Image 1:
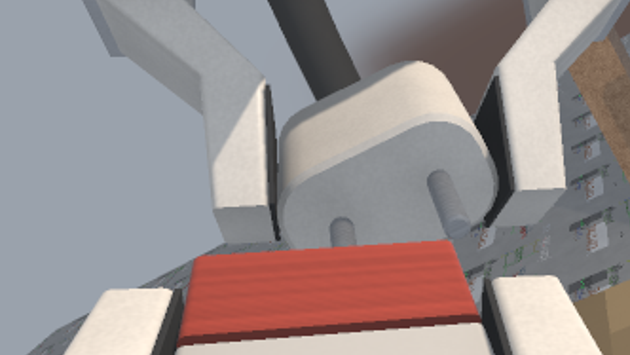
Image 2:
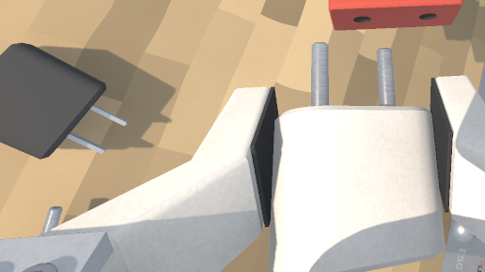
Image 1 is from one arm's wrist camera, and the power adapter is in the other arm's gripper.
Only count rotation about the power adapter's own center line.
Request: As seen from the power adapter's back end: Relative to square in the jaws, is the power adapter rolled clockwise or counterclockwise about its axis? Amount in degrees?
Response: clockwise, 25°
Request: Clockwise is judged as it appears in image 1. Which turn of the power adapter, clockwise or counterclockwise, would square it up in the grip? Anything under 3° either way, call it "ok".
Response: clockwise
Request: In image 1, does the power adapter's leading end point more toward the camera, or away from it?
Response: toward
